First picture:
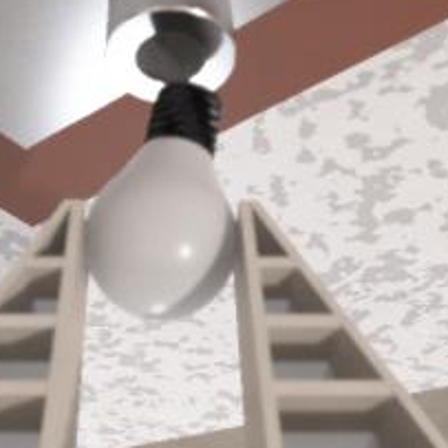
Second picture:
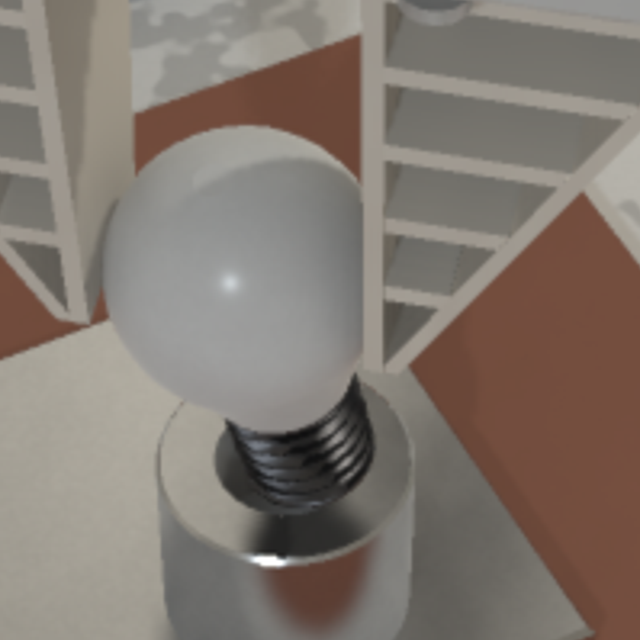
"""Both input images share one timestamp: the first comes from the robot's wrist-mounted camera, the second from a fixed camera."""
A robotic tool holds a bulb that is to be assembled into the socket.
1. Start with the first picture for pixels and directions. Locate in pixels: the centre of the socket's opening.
(170, 58)
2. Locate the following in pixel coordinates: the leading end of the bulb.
(188, 100)
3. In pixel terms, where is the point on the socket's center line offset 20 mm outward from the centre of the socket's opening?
(171, 148)
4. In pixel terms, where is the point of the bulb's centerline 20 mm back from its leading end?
(168, 203)
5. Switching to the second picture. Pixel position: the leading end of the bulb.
(311, 455)
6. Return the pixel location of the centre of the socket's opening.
(285, 458)
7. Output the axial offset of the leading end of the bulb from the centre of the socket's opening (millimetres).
6.1
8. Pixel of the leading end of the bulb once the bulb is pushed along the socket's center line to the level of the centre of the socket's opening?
(311, 499)
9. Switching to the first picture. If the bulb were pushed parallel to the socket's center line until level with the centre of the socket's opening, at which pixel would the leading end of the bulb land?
(187, 74)
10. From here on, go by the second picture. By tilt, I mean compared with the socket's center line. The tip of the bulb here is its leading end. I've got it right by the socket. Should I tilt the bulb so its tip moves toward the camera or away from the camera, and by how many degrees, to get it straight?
Tip toward the camera, 4°
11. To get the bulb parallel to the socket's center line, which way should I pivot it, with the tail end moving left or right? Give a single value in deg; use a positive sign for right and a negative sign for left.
12
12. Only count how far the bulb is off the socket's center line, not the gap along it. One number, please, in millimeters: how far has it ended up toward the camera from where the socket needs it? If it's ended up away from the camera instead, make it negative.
+4.6 mm
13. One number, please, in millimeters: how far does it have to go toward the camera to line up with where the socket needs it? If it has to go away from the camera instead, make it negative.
-4.6 mm
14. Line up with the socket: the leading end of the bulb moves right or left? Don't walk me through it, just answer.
Left
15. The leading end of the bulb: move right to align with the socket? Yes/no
No
